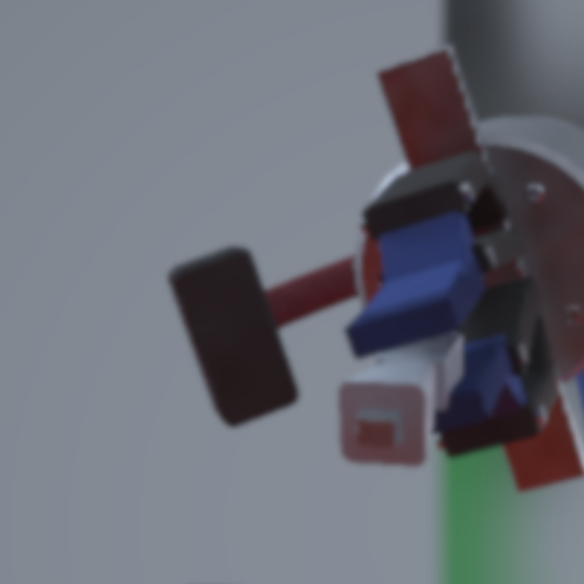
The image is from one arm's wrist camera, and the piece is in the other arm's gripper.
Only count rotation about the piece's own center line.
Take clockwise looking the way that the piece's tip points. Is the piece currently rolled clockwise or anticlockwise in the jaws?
Anticlockwise
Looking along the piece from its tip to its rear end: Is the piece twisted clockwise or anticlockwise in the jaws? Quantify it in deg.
18.5° clockwise
